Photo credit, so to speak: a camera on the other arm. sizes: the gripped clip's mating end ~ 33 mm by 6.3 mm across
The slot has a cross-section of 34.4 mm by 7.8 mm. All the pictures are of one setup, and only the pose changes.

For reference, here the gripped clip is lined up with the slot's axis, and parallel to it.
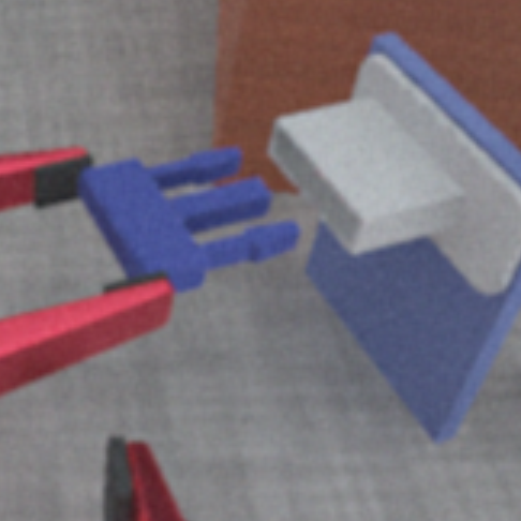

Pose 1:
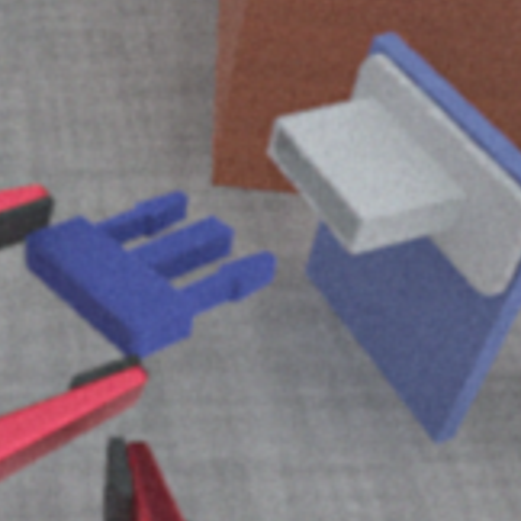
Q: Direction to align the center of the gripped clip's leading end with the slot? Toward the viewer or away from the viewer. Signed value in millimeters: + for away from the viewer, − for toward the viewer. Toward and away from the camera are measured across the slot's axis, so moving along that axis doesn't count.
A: 16.7
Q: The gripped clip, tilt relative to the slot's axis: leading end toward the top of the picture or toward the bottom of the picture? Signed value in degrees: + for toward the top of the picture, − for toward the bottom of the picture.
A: 7.2
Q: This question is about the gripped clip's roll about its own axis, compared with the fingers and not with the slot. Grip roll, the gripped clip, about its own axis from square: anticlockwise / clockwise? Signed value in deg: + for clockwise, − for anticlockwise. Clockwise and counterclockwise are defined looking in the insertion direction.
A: -21.9
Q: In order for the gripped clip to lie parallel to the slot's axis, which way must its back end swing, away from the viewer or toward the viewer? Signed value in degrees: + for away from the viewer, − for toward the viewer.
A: 11.7

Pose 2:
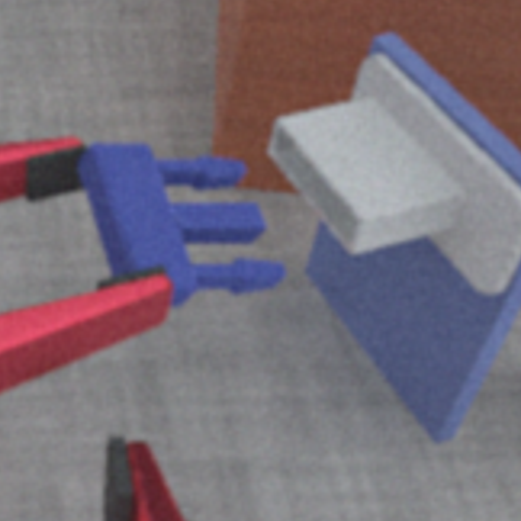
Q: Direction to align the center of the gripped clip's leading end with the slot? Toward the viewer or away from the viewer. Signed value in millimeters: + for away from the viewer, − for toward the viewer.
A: 5.9
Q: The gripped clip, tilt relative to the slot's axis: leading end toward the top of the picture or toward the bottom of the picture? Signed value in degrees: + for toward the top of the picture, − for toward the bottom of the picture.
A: -11.7
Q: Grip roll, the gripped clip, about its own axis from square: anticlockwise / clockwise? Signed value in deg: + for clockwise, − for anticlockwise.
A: 16.8
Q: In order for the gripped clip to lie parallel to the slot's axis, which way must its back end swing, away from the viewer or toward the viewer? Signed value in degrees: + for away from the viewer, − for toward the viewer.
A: 11.4

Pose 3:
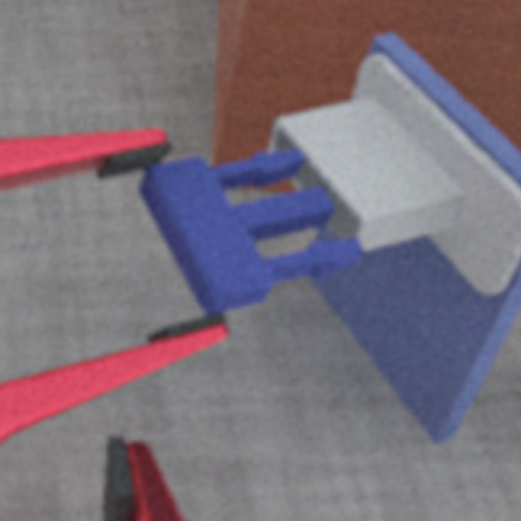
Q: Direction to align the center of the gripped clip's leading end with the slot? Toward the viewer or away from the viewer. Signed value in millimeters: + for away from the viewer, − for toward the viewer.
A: 4.7
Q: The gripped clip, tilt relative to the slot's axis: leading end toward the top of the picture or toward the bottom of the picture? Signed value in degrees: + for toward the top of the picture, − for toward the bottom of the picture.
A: -1.4
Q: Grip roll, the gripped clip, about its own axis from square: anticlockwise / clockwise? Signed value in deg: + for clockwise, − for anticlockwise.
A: -24.0
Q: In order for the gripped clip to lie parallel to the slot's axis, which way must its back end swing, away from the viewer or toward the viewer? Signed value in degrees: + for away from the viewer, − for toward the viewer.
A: 2.4

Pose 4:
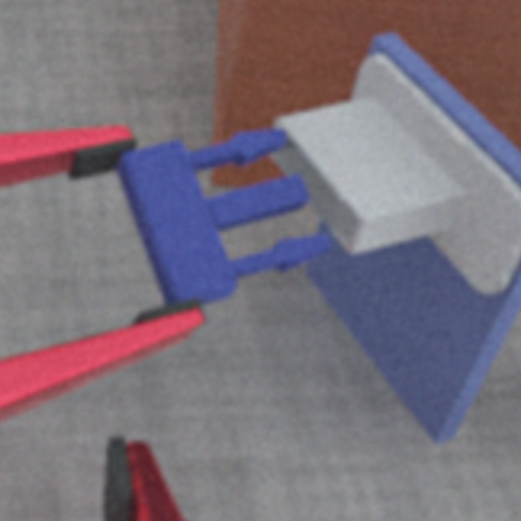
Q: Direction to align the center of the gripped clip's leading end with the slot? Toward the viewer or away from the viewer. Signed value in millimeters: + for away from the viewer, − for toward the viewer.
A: 2.8
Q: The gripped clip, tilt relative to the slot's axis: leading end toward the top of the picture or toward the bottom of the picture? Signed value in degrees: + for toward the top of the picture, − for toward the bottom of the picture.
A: 1.3
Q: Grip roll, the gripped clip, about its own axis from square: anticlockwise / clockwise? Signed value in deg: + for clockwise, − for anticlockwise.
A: 3.4
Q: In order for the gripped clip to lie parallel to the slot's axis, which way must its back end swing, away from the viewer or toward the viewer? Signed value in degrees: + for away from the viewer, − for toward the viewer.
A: -3.9

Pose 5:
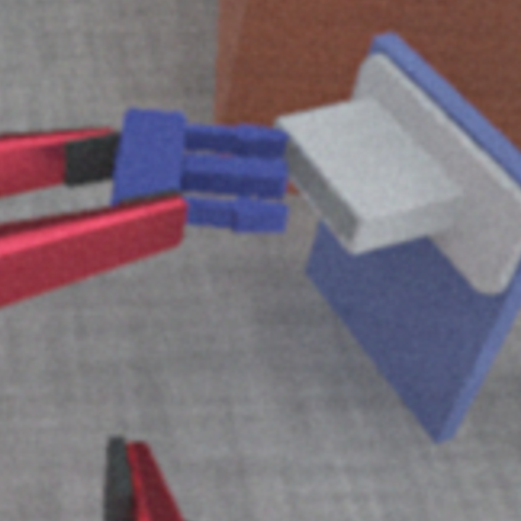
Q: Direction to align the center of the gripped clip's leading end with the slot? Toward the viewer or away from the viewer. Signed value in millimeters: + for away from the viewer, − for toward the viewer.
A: 2.1
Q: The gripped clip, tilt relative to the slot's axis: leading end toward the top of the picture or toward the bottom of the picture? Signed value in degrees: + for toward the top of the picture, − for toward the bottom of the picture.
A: -19.0
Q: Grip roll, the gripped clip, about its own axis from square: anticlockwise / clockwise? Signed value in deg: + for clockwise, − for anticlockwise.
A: 10.6
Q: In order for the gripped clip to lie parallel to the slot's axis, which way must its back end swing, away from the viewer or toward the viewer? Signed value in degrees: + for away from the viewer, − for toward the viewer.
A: -22.7

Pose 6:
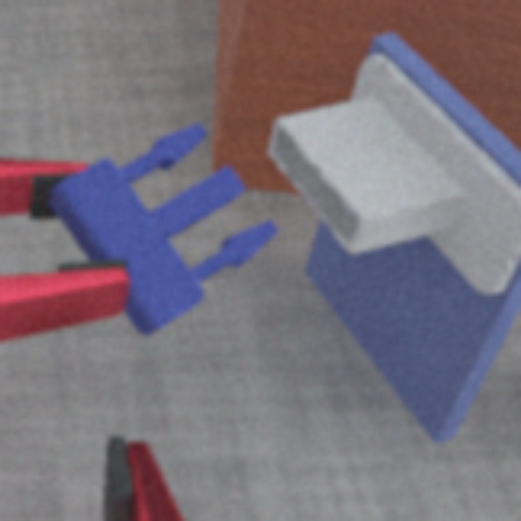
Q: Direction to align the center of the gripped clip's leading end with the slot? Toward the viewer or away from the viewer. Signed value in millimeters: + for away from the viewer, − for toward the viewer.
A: 3.5
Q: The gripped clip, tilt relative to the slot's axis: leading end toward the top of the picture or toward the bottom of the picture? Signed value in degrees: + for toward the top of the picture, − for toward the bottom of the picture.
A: 15.1
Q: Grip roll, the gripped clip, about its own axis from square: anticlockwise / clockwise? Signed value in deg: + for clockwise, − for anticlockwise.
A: 29.3
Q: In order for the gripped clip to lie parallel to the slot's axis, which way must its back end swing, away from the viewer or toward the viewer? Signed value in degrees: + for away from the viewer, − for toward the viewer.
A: 7.6

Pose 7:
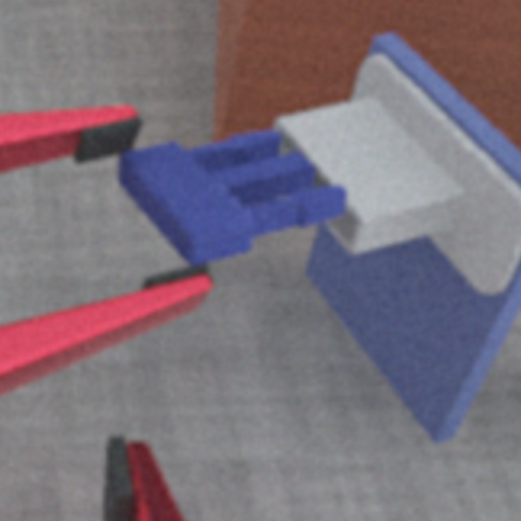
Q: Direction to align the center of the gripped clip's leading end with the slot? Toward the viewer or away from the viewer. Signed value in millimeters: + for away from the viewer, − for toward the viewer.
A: 5.6
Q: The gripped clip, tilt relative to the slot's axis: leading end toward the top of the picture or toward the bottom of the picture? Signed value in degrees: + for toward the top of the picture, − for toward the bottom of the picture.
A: 0.0
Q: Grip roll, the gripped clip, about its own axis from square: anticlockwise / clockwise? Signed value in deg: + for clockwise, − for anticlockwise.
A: -29.0
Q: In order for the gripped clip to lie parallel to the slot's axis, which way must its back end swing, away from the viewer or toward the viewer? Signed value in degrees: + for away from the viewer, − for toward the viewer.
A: 0.0
